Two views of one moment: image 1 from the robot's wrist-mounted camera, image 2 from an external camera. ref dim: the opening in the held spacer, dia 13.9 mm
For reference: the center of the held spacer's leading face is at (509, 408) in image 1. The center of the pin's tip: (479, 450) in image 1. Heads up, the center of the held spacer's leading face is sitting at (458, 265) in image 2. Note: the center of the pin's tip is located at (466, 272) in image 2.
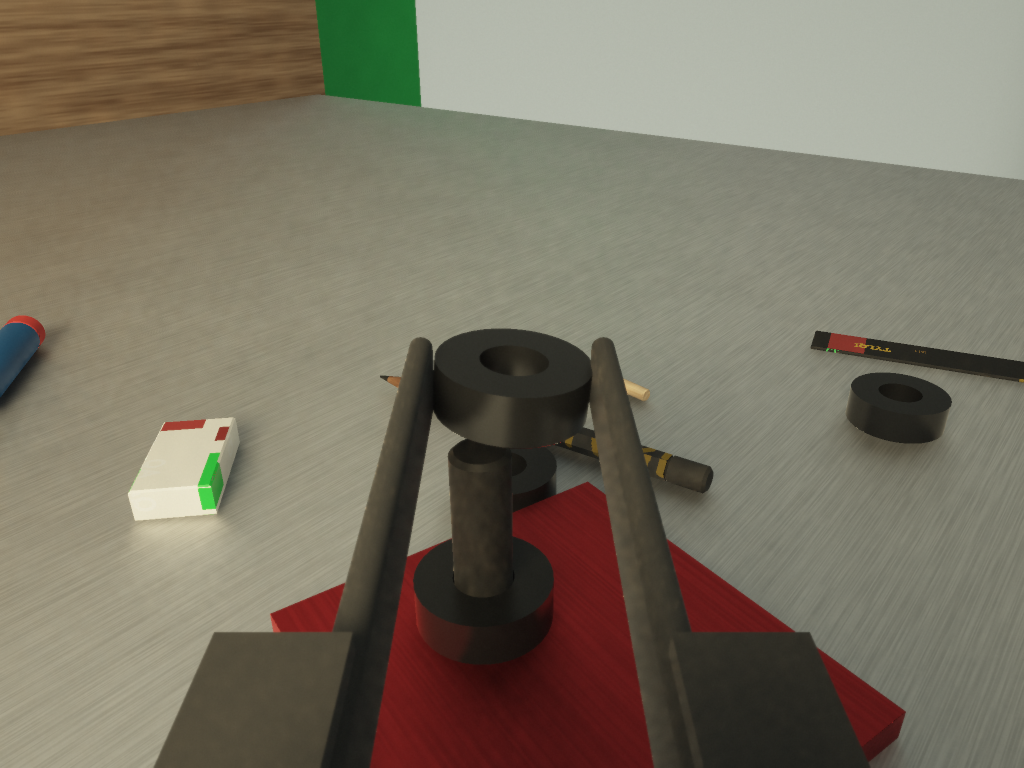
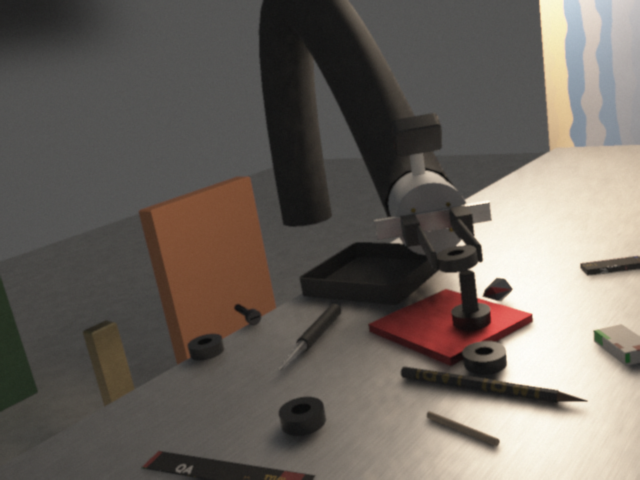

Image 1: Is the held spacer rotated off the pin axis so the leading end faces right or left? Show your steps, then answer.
Leading end at (509, 408)
10 mm back along its center line: (513, 364)
If it were straight, that would be at (509, 364)
The difference has a component of 4.4 px right
At about 5.02 px/mm, that's 4.4 / 5.02 = 0.9 mm
Its upper end leans asin(0.9 / 10) = 5° that way, so its leading end points left
So: left
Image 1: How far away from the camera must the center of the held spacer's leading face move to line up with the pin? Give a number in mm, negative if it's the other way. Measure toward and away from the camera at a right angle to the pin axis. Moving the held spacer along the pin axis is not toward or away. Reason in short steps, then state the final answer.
Image 1: leading end at (509, 408), pin at (479, 450)
Image 2: leading end at (458, 265), pin at (466, 272)
Let g be the gap along the axis, d the offset away from image 1's camera, and s the offset to the right in image 1
s ≈ 6.4 mm
In image 1 it looks 8.3 mm out along the axis: 0.85 g + 0.52 d - 0.01 s = 8.3
In image 2 it looks 6.1 mm out along the axis: 0.94 g - 0.35 d - 0.07 s = 6.1
Solving: g = 8.1 mm, d = 2.9 mm
So: -2.9
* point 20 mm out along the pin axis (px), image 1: (476, 362)
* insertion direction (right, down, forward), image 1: [0.01, 0.89, 0.45]
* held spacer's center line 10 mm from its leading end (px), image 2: (456, 253)
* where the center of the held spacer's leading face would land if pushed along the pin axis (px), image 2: (459, 274)
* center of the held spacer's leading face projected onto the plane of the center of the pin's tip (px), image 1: (510, 442)
